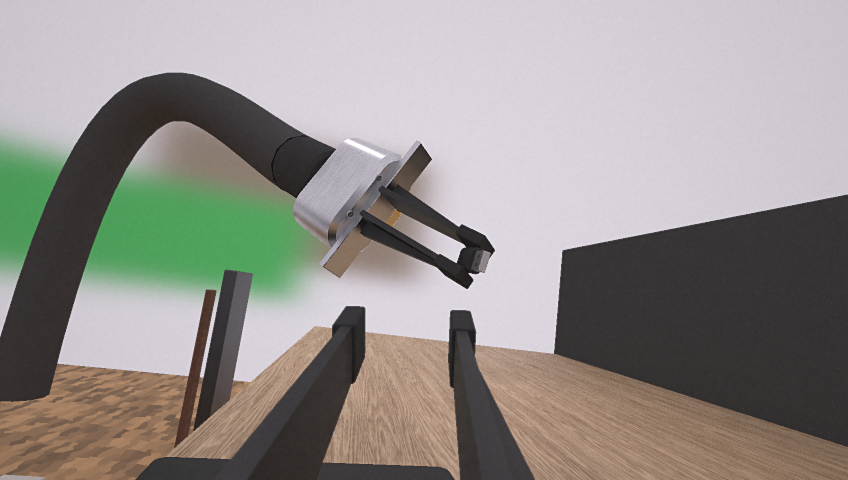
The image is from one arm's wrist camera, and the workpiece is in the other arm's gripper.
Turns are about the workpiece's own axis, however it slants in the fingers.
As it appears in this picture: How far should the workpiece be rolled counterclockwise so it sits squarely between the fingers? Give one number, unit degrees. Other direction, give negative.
-19
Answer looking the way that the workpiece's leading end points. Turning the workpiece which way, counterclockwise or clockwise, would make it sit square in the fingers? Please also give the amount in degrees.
Counterclockwise, 19 degrees
